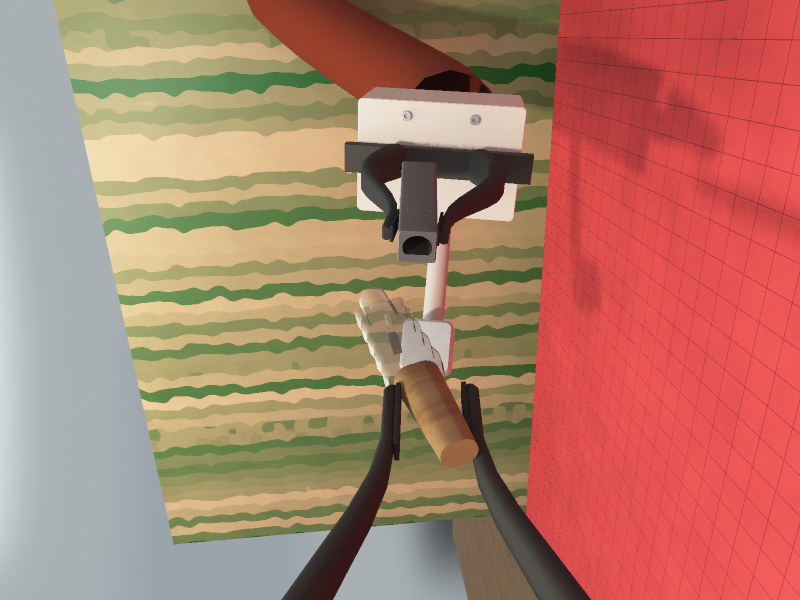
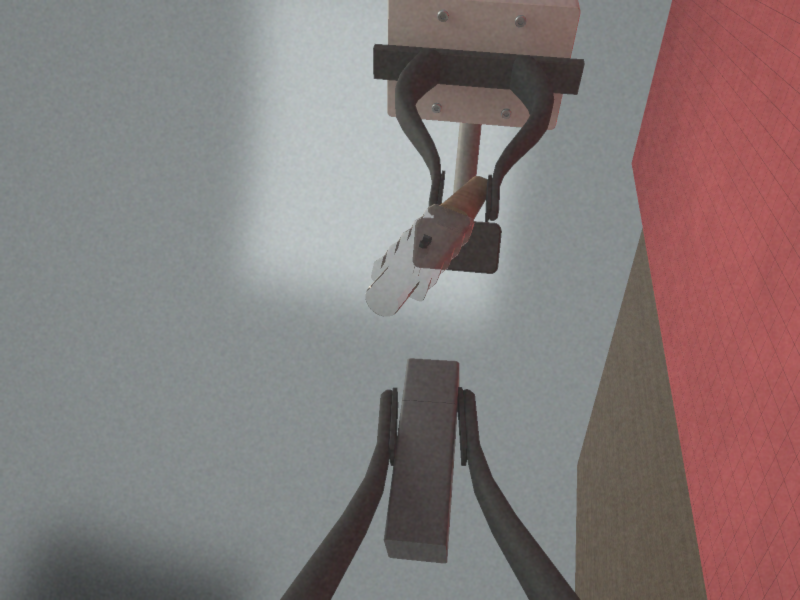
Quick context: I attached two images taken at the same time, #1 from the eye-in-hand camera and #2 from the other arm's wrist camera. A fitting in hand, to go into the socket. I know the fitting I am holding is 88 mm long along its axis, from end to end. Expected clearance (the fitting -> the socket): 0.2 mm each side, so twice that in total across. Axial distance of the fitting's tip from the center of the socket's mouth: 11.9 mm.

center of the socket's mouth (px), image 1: (417, 247)
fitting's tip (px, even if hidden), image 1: (373, 299)
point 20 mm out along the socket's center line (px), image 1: (416, 286)
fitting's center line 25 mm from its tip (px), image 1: (390, 330)
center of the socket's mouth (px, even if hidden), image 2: (433, 372)
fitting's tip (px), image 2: (381, 301)
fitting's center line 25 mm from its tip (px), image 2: (417, 259)
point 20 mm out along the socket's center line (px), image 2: (439, 311)
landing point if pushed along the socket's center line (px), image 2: (375, 339)
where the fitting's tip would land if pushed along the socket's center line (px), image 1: (375, 277)
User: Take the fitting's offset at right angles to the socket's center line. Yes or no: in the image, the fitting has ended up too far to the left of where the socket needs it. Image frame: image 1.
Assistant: Yes
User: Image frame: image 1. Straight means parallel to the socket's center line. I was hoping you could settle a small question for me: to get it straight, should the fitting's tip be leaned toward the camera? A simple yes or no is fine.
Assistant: Yes
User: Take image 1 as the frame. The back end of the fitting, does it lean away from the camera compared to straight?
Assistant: No
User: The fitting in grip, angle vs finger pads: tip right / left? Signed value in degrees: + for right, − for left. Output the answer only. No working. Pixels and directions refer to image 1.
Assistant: -16
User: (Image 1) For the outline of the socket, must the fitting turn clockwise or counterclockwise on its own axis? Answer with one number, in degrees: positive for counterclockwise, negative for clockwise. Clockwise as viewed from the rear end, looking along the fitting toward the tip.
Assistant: -12
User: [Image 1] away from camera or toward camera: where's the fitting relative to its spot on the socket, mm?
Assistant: away from camera, 14.2 mm
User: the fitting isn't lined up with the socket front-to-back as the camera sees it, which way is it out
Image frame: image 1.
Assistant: back, away from the camera
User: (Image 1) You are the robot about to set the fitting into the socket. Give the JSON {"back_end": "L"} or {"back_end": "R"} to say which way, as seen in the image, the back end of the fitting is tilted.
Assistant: {"back_end": "R"}
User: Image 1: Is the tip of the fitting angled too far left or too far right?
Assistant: Too far left
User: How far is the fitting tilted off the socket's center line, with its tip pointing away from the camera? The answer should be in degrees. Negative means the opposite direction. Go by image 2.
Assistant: -18
